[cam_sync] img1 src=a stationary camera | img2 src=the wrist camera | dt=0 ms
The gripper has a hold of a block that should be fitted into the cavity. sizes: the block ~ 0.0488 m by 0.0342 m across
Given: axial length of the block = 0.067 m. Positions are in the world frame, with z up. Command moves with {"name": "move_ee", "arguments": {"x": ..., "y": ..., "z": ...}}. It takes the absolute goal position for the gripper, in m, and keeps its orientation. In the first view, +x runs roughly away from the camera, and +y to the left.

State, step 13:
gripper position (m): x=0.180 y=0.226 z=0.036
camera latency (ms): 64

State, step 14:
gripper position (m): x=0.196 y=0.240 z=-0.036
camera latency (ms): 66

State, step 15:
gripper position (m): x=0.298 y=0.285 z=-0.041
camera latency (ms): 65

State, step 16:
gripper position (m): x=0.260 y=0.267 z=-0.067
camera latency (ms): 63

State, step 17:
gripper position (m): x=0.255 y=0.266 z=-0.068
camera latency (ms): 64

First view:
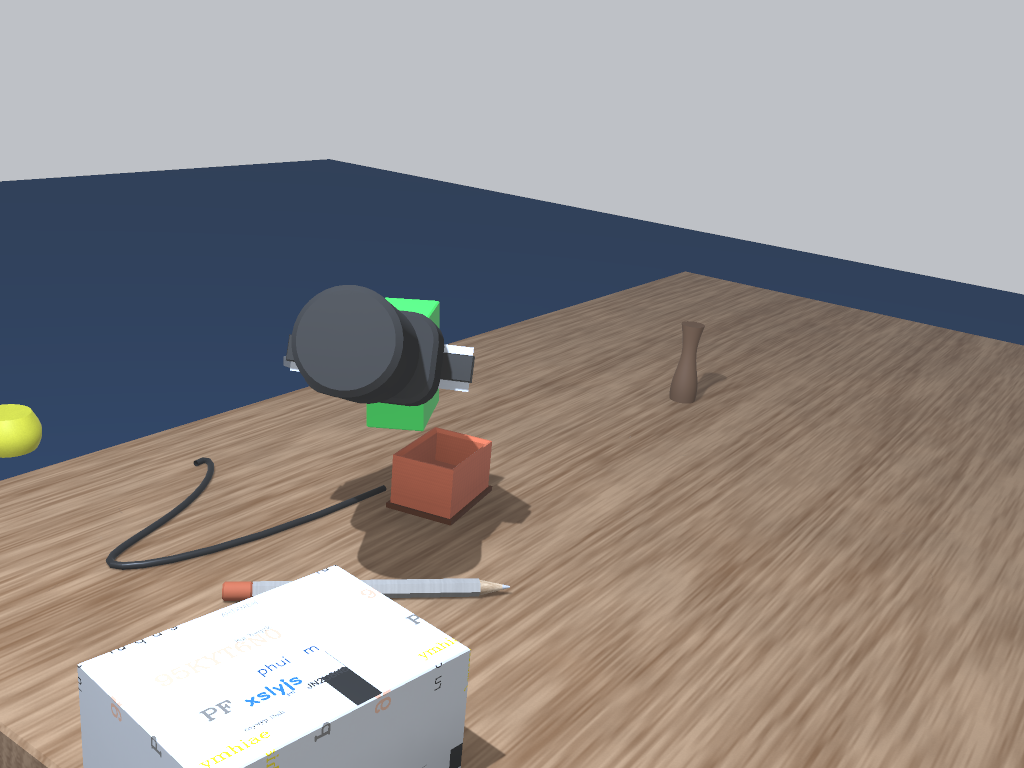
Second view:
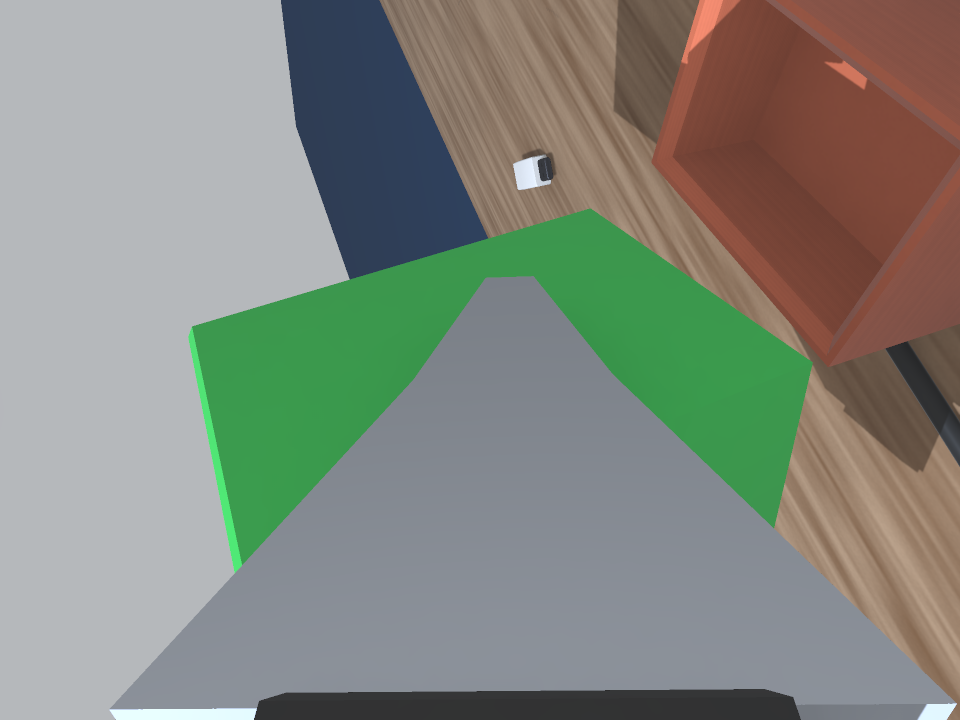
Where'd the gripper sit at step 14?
x=0.196 y=0.240 z=-0.036
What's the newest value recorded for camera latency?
64 ms
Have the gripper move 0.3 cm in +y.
{"name": "move_ee", "arguments": {"x": 0.255, "y": 0.269, "z": -0.068}}
